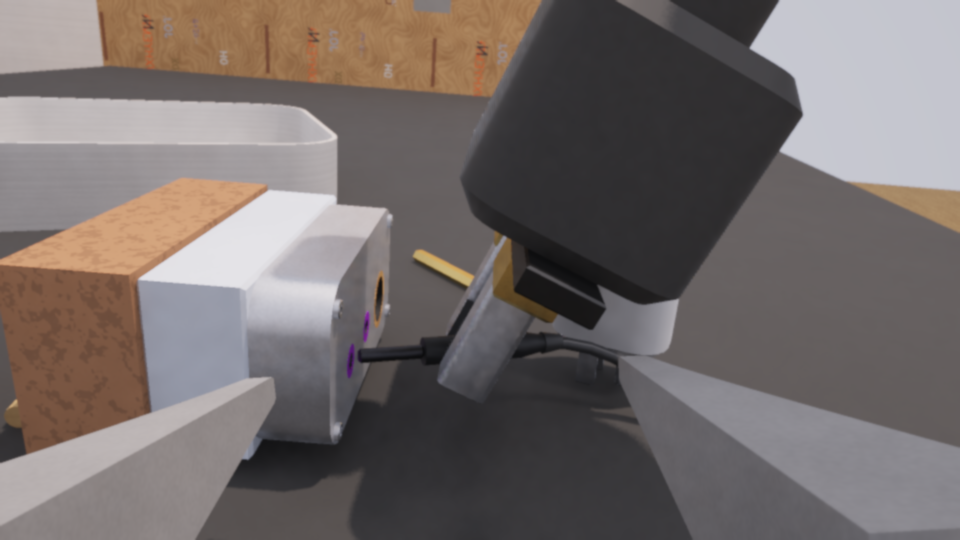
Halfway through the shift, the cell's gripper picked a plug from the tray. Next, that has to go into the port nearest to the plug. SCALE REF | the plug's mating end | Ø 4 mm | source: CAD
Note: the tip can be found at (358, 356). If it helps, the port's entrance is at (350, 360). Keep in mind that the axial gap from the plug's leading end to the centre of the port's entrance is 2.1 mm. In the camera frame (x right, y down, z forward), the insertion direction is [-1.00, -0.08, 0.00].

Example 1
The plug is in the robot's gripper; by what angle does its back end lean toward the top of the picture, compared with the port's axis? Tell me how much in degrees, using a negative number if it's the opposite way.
9
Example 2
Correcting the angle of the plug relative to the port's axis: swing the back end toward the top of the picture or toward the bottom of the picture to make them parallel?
down
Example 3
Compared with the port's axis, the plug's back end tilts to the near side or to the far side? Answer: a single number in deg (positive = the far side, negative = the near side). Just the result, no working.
19
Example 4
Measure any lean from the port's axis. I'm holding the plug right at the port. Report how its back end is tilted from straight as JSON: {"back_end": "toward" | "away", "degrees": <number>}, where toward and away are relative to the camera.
{"back_end": "away", "degrees": 19}
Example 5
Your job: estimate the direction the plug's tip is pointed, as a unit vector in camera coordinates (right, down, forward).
[-0.94, 0.03, -0.33]
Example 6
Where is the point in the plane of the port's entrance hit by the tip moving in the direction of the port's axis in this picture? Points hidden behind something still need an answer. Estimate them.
(350, 355)
